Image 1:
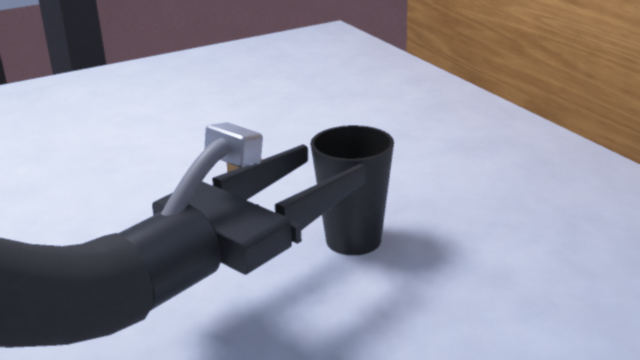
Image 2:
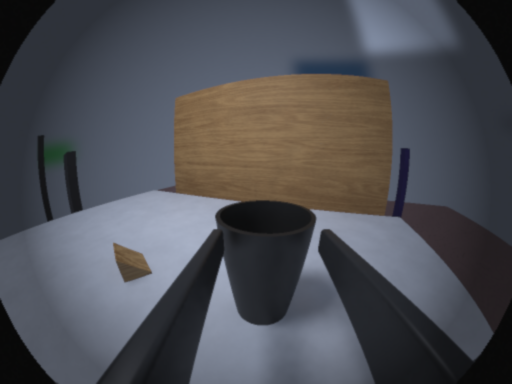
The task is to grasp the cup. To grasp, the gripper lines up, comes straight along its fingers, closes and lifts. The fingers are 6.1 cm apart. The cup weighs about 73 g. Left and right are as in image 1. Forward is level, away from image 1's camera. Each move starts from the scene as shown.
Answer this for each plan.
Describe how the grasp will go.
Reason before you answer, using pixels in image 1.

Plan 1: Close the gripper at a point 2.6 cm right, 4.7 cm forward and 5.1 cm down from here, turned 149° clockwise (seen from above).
Open fingertips: [330, 185] and [392, 188]
Their height above the table: 4.7 cm
Way in: clear.
The fingers overlap it by 0.9 cm from their tips.
They meet a corner or a slope.
That's too steep for friction to hold.
Answer: It slips out as the fingers close.

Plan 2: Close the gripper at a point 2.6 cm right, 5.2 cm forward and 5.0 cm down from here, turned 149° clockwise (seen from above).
Open fingertips: [330, 182] and [391, 185]
Their height above the table: 4.8 cm
Way in: clear.
The fingers overlap it by 0.5 cm from their tips.
They only catch its edge, so the first finger pushes it aside.
Answer: A finger catches its edge, and pushes it aside.
